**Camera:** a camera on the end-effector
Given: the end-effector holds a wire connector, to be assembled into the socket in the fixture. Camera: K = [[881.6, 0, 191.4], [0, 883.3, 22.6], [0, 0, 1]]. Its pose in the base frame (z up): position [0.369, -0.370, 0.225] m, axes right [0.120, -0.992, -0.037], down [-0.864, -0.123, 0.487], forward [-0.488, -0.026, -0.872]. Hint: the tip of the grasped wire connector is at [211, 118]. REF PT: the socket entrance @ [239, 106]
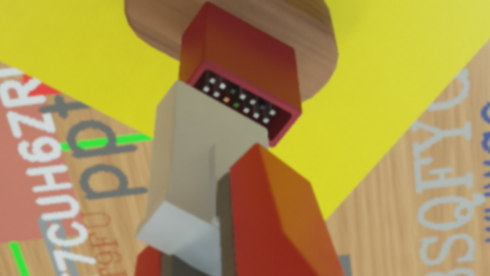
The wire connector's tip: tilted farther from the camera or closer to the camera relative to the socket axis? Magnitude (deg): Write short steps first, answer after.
If it were straight, the wire connector would be seen about 35° from end-on
It's seen about 34° from end-on
Its back end leans 35 - 34 = 1° closer to the camera, so its tip points farther from the camera
Final answer: 1 degree farther
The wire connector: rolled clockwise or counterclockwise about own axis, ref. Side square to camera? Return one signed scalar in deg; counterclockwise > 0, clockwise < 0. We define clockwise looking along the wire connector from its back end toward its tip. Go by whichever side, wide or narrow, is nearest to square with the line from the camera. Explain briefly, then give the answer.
Across its tip, its midline runs from [165, 92] to [256, 143]
Square to the camera, that would run from [157, 118] to [266, 118]
So it's rolled about 33° clockwise
Final answer: -33
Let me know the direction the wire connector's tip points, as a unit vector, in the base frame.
[-0.03, 0.01, -1.00]
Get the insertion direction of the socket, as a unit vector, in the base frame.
[0.00, 0.00, -1.00]
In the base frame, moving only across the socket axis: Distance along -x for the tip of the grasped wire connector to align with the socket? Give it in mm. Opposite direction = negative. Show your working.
Move right ≈ 4.5 mm, along [0.13, -0.99, 0.00]
Move farther from the camera ≈ 4.3 mm, along [-0.99, -0.13, 0.00]
x: 4.5 × 0.13 + 4.3 × -0.99 = -3.7 mm
Final answer: 3.7
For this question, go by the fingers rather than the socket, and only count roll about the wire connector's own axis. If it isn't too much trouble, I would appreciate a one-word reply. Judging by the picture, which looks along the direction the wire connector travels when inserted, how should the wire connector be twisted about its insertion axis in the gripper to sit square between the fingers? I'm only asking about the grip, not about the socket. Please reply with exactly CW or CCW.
CW
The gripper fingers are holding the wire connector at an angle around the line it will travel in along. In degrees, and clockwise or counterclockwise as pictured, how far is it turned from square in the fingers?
8 degrees, counterclockwise
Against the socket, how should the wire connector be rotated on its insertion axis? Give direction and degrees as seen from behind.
Anticlockwise 2°
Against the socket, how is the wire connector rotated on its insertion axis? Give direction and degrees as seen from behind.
Clockwise 2°
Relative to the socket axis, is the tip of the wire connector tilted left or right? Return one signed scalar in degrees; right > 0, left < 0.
-1
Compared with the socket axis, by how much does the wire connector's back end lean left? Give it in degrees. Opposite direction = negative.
-1
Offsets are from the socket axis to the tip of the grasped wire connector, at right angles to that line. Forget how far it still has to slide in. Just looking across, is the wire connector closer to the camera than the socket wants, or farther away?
closer
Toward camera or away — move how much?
4.3 mm away from the camera.
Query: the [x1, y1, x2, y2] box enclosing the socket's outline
[184, 67, 294, 142]
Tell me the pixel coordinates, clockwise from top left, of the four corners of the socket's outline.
[206, 67], [294, 114], [271, 142], [184, 97]
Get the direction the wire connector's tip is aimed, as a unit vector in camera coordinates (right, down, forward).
[0.02, -0.46, 0.89]
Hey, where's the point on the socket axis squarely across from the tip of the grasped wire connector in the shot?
[240, 140]
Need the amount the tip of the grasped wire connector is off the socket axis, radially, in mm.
6.2
